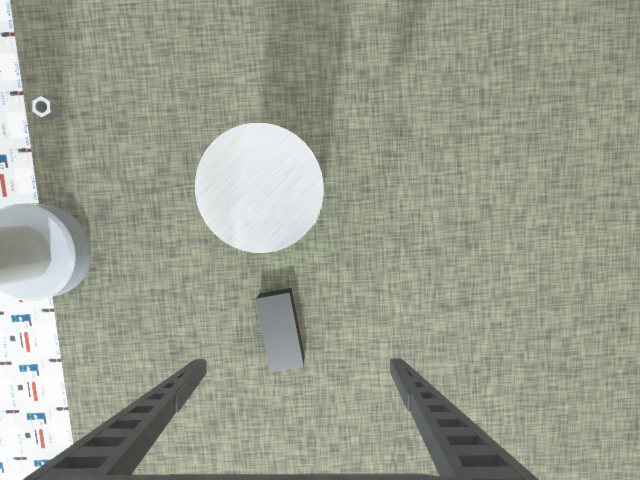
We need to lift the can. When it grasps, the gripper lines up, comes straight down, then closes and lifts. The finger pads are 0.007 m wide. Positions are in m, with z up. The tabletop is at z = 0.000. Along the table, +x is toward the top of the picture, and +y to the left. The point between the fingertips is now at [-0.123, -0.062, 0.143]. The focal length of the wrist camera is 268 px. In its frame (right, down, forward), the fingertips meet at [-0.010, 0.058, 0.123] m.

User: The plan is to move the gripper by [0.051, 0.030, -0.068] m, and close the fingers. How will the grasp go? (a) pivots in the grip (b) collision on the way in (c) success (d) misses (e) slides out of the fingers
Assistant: e

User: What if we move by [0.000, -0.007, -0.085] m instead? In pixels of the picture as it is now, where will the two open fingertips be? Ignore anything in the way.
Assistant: [262, 305] and [370, 305]

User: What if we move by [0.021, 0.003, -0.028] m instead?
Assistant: [221, 302] and [372, 302]

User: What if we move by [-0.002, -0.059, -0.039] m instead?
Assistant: [331, 333] and [470, 333]

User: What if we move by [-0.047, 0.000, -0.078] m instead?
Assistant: [251, 369] and [361, 369]
